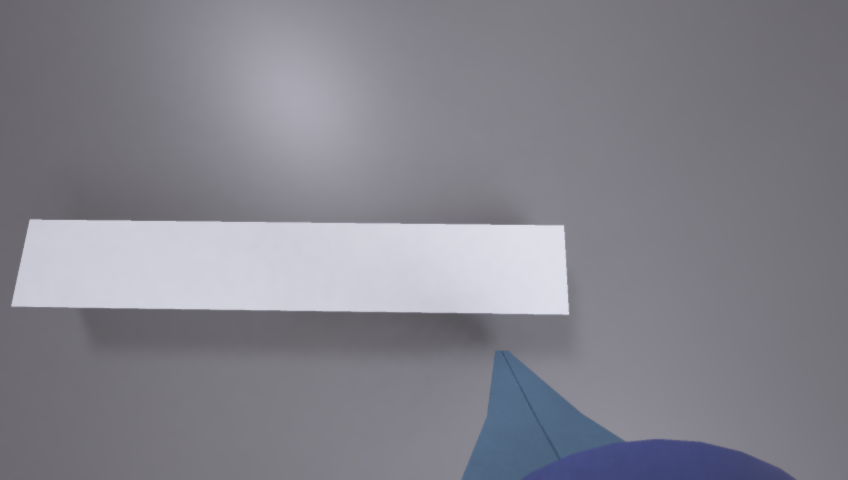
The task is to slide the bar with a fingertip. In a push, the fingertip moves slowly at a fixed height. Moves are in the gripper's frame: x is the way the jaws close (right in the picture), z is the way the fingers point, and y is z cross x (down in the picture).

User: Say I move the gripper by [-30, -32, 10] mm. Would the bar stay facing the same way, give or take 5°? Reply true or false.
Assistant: false

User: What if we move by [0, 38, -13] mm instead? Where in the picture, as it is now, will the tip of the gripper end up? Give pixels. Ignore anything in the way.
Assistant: [508, 478]

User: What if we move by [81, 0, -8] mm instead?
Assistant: [746, 360]
